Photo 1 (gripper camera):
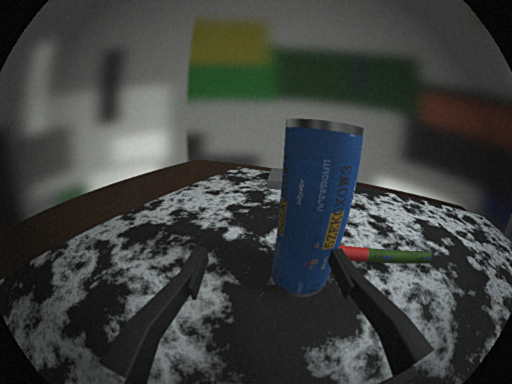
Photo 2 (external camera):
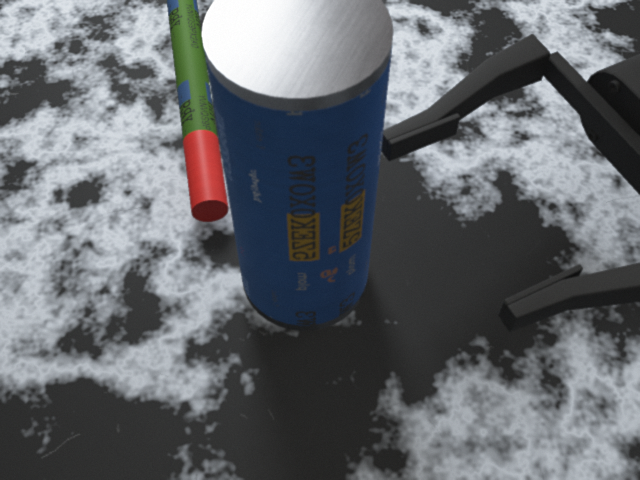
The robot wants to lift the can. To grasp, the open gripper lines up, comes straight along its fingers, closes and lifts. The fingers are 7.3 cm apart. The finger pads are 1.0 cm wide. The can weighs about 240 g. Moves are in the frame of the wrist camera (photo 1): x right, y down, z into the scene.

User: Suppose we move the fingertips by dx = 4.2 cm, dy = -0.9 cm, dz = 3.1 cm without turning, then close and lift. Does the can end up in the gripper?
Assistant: Yes.
